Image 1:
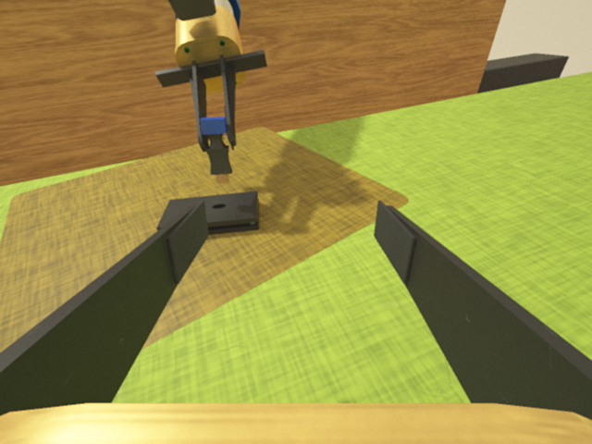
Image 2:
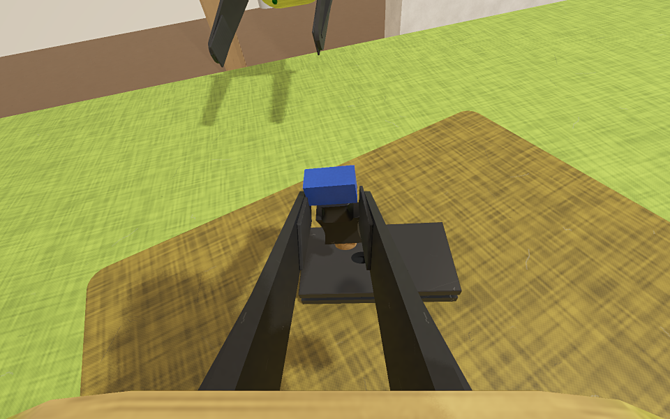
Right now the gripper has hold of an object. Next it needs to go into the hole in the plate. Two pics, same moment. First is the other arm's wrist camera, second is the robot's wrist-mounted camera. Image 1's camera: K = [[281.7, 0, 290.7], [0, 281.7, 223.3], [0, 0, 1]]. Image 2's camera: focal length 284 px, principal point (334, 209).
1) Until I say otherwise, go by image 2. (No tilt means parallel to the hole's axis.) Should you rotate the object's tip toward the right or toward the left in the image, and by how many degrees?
Toward the left, 3°
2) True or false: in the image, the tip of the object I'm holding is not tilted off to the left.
True
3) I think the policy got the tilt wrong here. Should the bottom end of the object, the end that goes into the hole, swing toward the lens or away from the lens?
toward
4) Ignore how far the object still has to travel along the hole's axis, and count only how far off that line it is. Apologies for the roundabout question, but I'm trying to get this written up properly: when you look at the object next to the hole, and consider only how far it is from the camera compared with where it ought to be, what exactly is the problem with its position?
It's too close to the camera
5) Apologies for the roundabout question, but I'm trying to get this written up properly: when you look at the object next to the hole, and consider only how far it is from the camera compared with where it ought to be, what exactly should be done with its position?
Move it farther from the camera
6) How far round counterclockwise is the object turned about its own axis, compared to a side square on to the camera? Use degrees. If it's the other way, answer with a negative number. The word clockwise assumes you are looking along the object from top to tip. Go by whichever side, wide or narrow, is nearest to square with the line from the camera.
-12
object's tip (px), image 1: (223, 182)
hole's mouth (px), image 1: (219, 206)
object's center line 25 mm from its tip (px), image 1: (218, 155)
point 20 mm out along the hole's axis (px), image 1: (214, 188)
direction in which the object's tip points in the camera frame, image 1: [0.03, 0.86, 0.52]
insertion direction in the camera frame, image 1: [0.06, 0.79, 0.61]
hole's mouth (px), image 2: (361, 257)
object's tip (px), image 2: (345, 244)
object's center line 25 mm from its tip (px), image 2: (339, 220)
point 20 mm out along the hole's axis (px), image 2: (361, 238)
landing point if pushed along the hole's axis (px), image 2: (348, 265)
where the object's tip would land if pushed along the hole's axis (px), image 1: (228, 202)
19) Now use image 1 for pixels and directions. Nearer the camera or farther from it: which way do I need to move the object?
Nearer the camera.
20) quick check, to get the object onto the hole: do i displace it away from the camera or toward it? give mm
toward the camera, 3 mm
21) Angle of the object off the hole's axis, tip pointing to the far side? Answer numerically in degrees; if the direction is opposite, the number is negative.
-5
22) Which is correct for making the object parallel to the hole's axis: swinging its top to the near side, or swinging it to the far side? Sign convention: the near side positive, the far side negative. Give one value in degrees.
+5
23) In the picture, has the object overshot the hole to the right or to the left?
It has overshot to the right.
